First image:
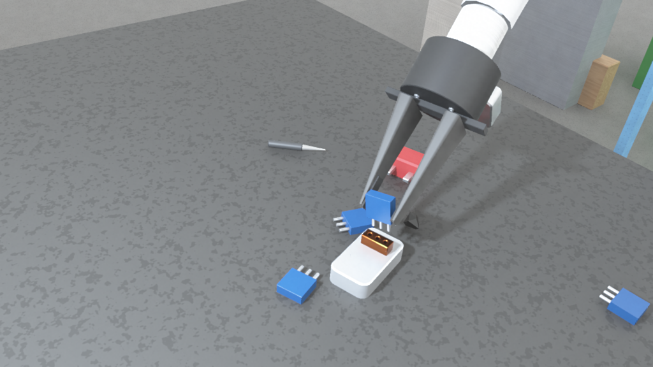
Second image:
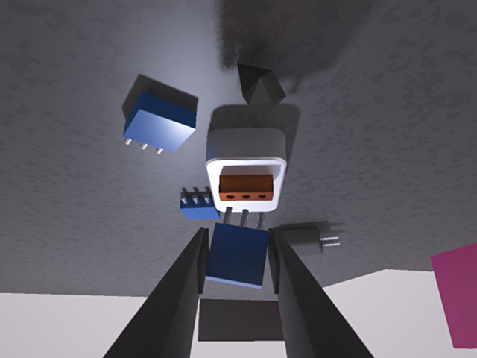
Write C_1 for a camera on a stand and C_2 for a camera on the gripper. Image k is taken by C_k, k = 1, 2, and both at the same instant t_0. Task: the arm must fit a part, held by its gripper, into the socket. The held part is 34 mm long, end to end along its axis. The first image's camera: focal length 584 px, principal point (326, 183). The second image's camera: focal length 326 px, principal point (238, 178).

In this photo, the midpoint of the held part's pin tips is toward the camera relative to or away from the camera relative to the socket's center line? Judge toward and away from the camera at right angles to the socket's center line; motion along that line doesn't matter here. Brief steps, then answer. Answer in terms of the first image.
The first image: tip at (381, 227), socket at (377, 237)
The second image: tip at (245, 210), socket at (246, 197)
Let g be the gap along the axis, d the offset away from the first image's camera, and s the offset to the right in the first image
s ≈ 1.7 mm
In the first image it looks 9.3 mm out along the axis: 0.75 g + 0.67 d = 9.3
In the second image it looks 6.2 mm out along the axis: 0.92 g - 0.36 d - 0.16 s = 6.2
Solving: g = 8.7 mm, d = 4.2 mm
So: Away

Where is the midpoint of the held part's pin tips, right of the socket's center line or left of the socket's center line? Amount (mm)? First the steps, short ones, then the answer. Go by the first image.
Tip at (381, 227), socket at (377, 237)
Gap along the axis ≈ 8.7 mm
Pushed straight in, it lands at (380, 235)
Its miss has a component of 1.9 px right
Scale that way ≈ 1.13 px/mm
Offset = 1.9 / 1.13 = 1.7 mm
So: Right, 1.7 mm

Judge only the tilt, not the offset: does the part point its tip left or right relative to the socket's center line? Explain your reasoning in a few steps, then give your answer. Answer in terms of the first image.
Tip at (381, 227)
30 mm back along its center line: (380, 199)
If it were straight, that would be at (385, 201)
The difference has a component of 5.4 px left
At about 1.17 px/mm, that's 5.4 / 1.17 = 4.6 mm
Its tail end leans asin(4.6 / 30) = 9° that way, so its tip points right
So: Right

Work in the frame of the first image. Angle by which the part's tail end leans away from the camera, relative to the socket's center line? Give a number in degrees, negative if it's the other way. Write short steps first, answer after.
If it were straight, the part would be seen about 49° from end-on
It's seen about 54° from end-on
Its tail end leans 54 - 49 = 5° away from the camera, so its tip points toward the camera
So: 5

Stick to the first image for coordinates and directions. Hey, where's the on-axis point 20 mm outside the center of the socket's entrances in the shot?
(380, 220)

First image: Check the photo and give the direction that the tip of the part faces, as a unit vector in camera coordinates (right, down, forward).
[0.07, 0.85, 0.52]

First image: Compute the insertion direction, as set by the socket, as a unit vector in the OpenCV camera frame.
[-0.07, 0.80, 0.60]

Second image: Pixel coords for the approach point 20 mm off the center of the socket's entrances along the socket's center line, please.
(246, 235)

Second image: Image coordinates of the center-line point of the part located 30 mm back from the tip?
(234, 273)

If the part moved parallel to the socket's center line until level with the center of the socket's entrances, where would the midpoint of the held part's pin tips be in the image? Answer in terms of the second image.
(245, 193)
